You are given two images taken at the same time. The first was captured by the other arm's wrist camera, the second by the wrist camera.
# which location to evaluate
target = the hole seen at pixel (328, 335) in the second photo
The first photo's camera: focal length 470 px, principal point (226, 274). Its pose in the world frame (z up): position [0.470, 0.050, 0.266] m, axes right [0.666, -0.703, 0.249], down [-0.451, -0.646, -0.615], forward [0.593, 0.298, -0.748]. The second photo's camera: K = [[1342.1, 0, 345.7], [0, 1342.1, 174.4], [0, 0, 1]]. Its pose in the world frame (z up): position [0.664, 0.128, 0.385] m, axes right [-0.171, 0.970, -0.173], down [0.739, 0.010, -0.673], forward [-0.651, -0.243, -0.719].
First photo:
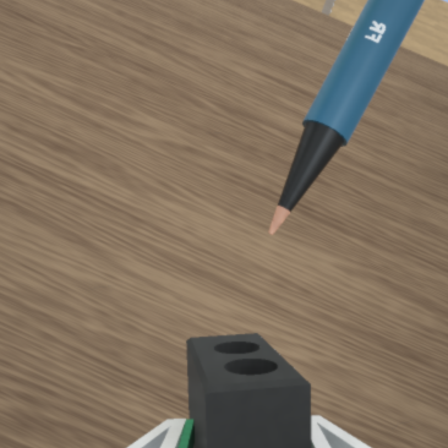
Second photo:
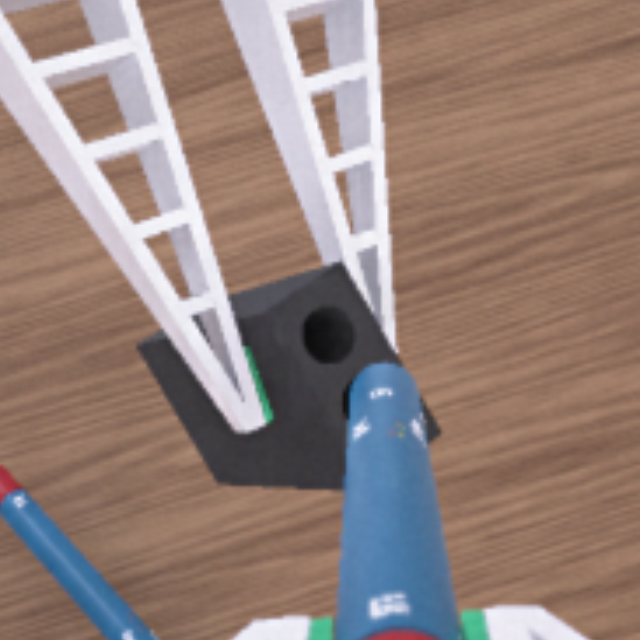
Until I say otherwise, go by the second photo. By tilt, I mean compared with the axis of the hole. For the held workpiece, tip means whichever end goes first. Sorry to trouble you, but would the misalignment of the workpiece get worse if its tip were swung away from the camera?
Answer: Yes

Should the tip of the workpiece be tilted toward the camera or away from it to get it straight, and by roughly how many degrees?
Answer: Toward the camera, 28°

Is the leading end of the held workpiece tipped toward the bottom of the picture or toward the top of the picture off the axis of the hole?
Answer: up

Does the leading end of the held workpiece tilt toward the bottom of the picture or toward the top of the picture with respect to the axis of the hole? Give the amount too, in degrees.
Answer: 10° up

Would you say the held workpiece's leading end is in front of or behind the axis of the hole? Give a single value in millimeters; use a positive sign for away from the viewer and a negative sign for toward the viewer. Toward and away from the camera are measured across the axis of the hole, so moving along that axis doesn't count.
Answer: -3.4

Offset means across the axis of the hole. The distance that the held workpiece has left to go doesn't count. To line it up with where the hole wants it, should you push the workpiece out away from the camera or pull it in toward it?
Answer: Push out
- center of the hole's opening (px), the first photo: (250, 366)
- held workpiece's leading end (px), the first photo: (270, 234)
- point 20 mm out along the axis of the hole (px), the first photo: (248, 269)
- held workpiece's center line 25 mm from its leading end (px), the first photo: (327, 128)
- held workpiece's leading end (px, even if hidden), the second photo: (382, 366)
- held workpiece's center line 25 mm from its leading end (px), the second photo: (384, 398)
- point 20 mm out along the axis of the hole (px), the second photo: (376, 325)
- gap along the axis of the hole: 26.7 mm
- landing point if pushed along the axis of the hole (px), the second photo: (318, 374)
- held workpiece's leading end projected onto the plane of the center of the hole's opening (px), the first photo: (272, 357)

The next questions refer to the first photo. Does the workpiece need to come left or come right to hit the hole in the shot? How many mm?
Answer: Left, 4.5 mm

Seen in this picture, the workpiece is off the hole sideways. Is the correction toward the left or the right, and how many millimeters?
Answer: Toward the left, 4.5 mm

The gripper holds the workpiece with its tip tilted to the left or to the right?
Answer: The tip is tilted to the left.

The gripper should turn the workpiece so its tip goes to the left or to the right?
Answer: So the tip goes to the right.
